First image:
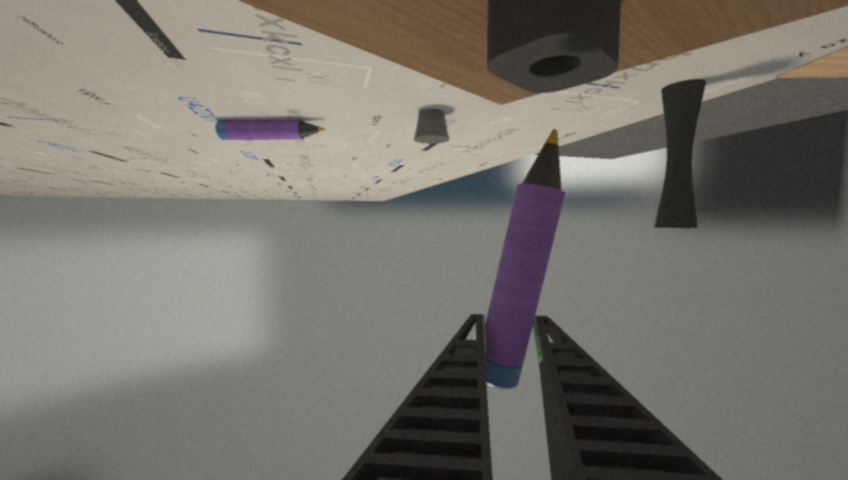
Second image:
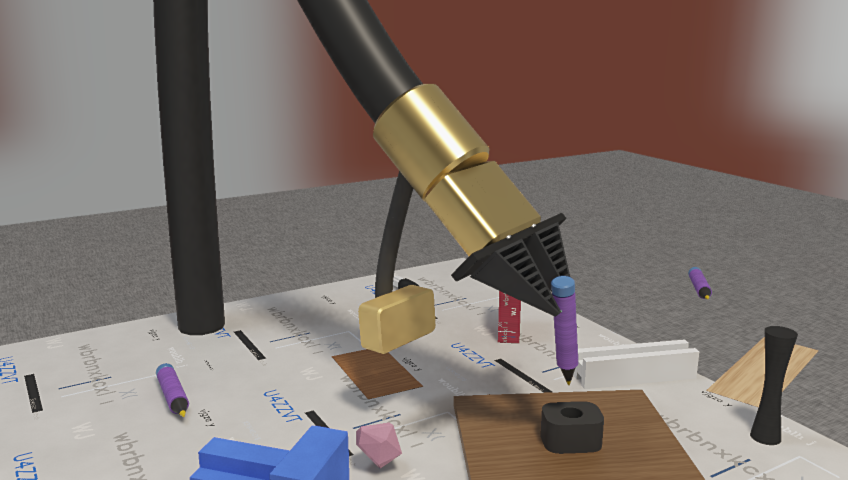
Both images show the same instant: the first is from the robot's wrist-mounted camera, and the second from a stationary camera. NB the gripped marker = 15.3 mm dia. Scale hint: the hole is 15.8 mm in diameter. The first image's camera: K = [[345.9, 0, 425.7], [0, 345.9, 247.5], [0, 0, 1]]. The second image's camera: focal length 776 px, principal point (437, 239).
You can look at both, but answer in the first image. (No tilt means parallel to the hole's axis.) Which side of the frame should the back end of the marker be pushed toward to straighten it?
Right
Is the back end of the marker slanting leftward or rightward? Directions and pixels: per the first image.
It slants leftward.
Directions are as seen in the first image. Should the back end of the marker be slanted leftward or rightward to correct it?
It should be slanted rightward.
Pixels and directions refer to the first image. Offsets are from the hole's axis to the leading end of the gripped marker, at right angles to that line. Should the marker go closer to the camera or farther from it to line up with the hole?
Farther
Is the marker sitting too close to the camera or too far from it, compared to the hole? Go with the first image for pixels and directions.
Too close
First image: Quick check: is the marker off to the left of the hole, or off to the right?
It's off to the right.
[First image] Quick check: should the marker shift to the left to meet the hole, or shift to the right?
It should shift to the left.
